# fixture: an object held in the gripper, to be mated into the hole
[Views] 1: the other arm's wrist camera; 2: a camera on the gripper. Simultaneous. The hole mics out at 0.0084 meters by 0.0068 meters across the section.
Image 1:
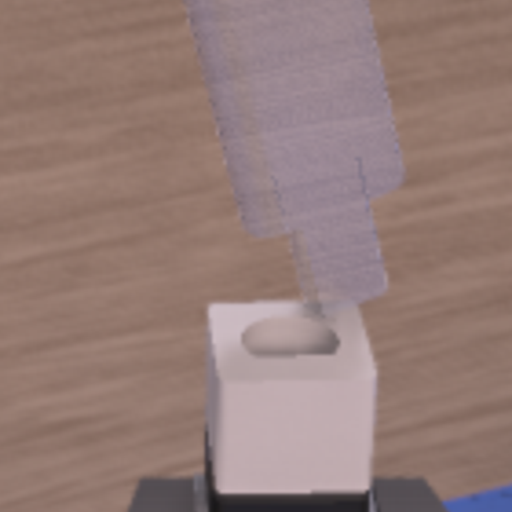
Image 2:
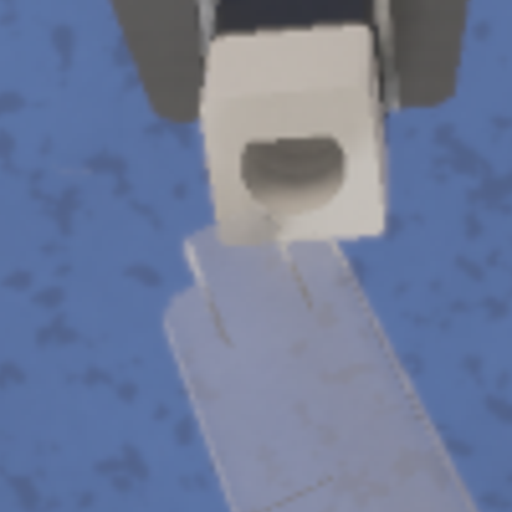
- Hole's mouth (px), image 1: (290, 340)
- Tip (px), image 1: (346, 294)
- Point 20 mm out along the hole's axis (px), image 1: (299, 126)
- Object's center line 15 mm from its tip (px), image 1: (311, 149)
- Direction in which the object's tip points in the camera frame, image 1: [0.25, 0.86, 0.45]
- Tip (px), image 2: (232, 241)
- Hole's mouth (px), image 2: (293, 167)
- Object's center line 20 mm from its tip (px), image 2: (281, 354)
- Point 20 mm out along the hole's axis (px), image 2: (281, 297)
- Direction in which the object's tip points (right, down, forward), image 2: [-0.14, -0.34, 0.93]
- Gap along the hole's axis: 1.3 mm
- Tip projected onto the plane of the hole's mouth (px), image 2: (233, 234)
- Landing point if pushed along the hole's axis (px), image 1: (345, 307)

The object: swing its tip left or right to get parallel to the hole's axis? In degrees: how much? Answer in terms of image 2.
13.4° right

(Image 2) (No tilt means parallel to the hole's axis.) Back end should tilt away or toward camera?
away

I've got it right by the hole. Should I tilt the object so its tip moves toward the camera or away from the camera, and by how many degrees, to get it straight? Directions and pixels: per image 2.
Tip toward the camera, 6.3°

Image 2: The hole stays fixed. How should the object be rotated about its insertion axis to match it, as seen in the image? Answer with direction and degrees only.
clockwise 16.3 degrees

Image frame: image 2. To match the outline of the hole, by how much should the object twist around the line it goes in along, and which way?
Clockwise, 16.3°.

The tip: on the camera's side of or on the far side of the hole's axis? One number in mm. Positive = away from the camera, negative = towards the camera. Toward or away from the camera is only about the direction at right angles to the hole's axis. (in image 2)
6.5

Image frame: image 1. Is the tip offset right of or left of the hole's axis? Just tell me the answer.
Right

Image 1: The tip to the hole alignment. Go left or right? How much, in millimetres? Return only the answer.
4.6 mm left

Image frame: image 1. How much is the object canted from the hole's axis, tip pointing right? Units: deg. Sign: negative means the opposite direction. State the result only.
13.8

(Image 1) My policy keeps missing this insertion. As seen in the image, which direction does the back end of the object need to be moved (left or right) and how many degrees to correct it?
Right, 13.8 degrees

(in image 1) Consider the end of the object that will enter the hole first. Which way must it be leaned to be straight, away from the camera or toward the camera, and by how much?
Toward the camera, 5.4°

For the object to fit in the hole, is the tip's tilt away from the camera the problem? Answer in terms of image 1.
Yes
